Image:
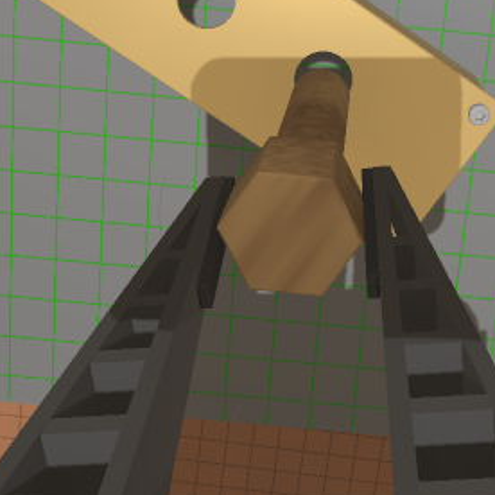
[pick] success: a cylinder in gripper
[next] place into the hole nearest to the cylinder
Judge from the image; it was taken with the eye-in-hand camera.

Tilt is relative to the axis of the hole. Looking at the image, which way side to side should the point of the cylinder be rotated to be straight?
Left
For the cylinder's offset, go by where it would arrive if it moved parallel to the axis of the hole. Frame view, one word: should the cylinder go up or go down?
up
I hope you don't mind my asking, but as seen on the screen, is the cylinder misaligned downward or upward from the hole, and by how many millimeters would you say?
Downward, 2 mm
